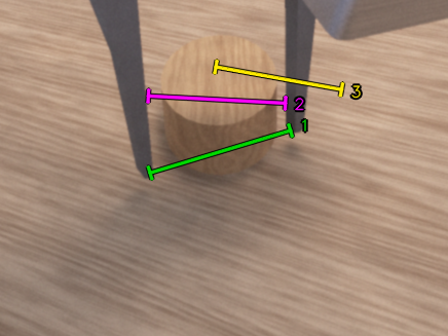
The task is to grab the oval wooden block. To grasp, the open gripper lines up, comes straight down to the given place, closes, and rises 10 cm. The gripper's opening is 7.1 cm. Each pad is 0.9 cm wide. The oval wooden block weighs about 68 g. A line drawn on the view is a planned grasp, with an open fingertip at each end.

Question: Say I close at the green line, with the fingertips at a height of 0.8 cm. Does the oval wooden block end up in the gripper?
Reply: No
